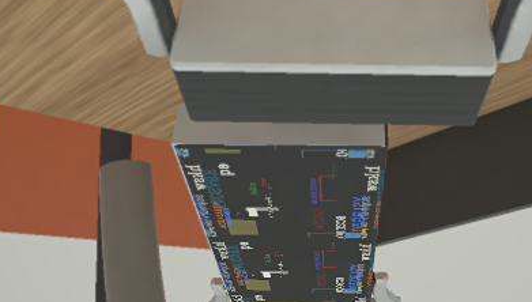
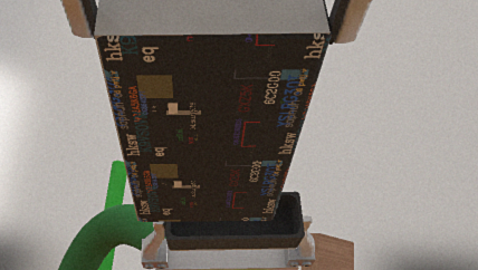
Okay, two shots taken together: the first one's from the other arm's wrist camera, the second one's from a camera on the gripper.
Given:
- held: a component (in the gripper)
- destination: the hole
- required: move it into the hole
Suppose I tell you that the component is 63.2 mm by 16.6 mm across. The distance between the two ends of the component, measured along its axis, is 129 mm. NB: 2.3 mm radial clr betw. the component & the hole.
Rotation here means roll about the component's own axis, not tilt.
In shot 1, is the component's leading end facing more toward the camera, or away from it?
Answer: Toward

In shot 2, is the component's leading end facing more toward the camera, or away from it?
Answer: Away

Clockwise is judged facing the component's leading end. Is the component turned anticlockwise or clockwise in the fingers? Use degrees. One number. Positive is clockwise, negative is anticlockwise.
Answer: 3

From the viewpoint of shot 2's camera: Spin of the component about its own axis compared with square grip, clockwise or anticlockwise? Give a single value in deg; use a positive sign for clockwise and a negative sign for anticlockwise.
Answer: -3
